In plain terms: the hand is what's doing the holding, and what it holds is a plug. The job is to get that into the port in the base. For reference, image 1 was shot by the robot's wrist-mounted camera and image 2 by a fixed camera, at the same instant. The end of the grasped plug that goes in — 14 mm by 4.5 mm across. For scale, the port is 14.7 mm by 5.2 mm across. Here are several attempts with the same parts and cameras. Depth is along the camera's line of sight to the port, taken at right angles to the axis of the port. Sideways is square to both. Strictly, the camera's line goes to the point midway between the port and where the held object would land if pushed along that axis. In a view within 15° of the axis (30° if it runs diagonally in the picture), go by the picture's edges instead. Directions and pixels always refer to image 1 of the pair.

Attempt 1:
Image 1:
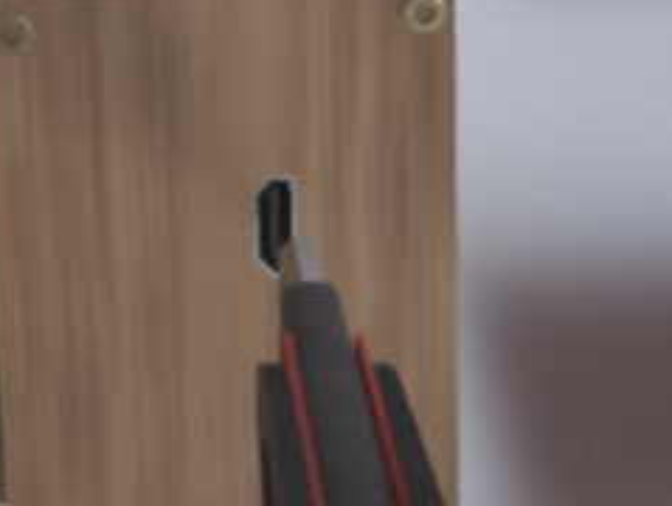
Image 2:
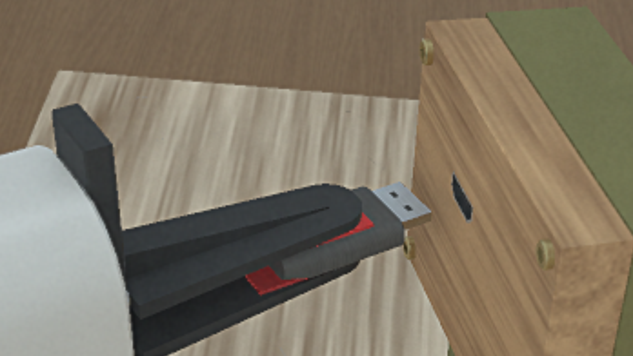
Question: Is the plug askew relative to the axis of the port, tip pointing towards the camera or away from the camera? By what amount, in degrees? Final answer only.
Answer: 15° towards
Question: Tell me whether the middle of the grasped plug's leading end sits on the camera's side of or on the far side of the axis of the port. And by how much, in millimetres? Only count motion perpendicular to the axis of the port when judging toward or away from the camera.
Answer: 0.2 mm to the far side
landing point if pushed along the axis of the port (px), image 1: [277, 227]

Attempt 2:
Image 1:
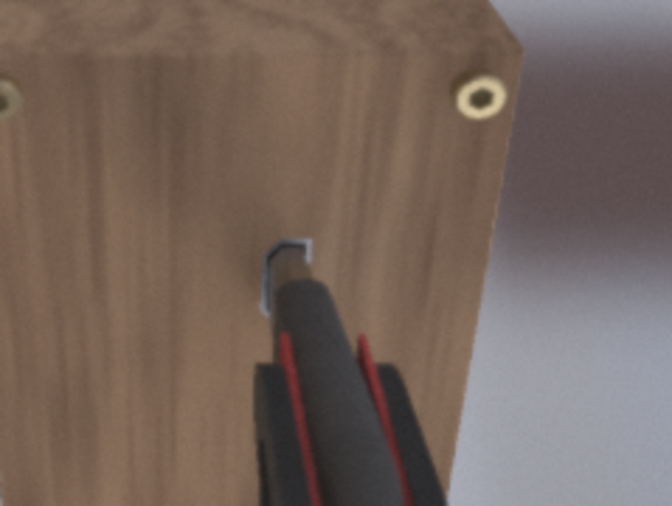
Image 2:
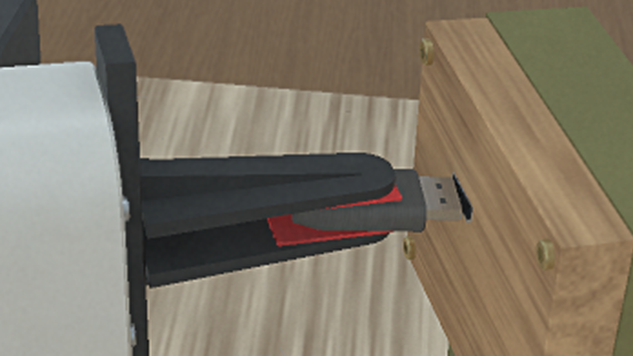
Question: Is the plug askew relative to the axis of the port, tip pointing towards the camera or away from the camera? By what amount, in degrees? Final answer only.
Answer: 7° away
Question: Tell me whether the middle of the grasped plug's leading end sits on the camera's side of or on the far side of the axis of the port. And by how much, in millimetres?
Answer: 0.1 mm to the far side
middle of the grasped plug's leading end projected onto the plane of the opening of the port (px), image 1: [283, 283]

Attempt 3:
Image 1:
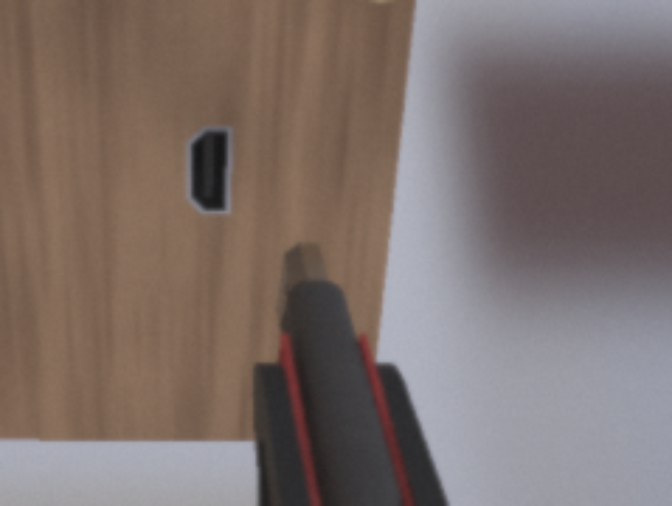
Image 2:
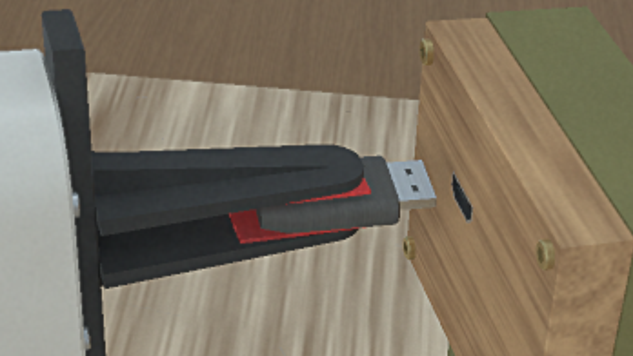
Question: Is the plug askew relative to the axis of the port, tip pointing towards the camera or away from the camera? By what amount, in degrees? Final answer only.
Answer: 3° away
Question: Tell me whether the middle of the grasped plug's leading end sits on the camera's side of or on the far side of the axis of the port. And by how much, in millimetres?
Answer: 10.3 mm to the far side
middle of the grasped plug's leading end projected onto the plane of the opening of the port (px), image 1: [281, 216]

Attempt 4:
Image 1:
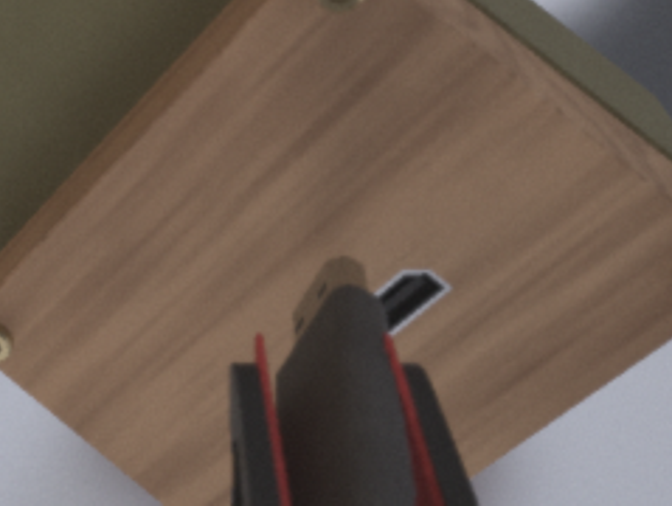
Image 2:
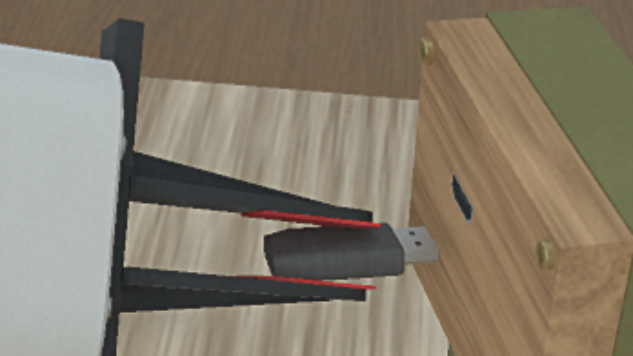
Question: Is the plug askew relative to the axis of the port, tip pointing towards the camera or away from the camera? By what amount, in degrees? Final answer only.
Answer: 2° away
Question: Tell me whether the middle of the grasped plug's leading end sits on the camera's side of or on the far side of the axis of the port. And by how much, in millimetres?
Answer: 7.3 mm to the camera's side
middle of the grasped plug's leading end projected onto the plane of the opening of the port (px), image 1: [323, 257]

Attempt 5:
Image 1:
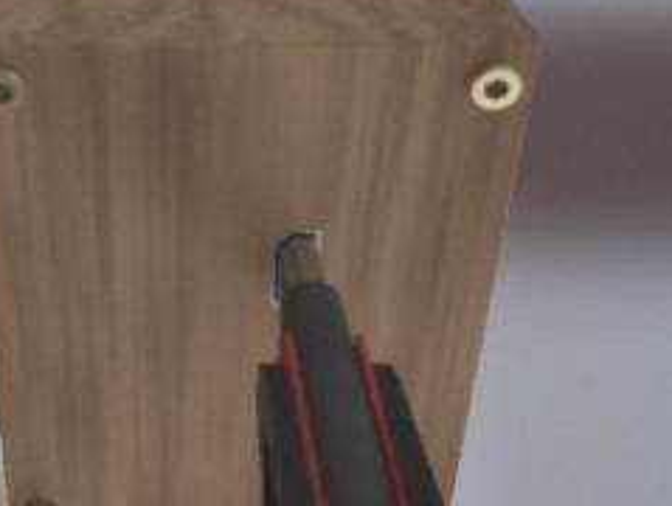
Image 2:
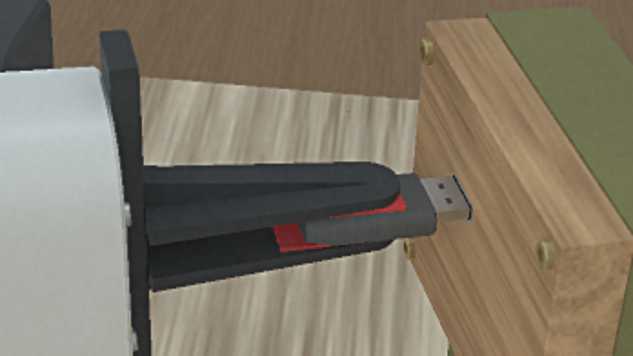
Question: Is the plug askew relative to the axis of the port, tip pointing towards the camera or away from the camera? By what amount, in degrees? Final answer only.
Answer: 0°
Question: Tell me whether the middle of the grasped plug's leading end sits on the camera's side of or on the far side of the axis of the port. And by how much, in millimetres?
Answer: 0.0 mm
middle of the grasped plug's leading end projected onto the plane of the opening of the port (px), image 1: [294, 273]

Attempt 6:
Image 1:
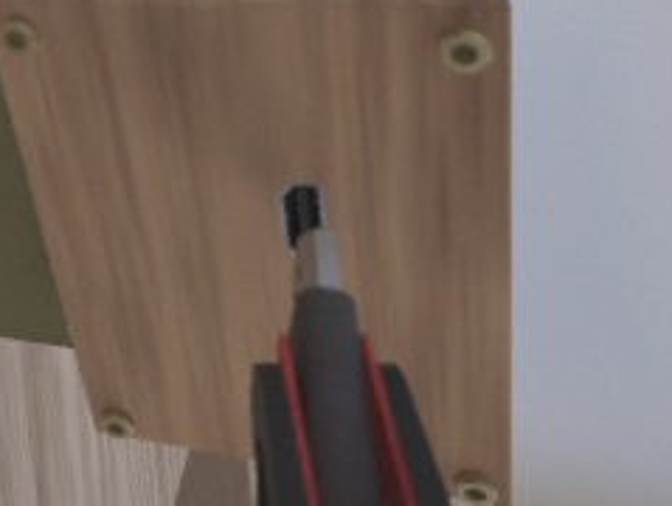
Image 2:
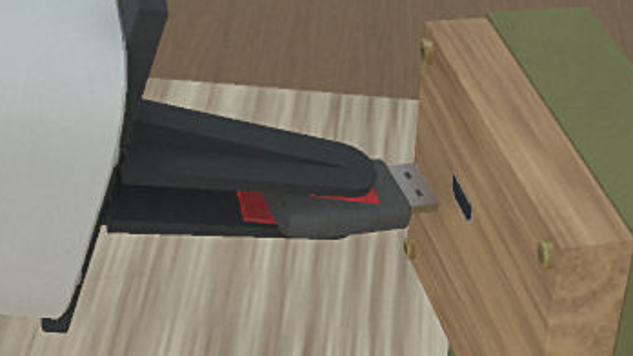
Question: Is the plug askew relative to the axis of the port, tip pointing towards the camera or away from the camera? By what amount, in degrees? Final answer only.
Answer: 11° towards
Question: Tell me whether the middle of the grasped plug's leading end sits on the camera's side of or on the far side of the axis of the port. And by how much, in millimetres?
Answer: 3.3 mm to the camera's side
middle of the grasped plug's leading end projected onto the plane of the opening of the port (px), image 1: [315, 208]
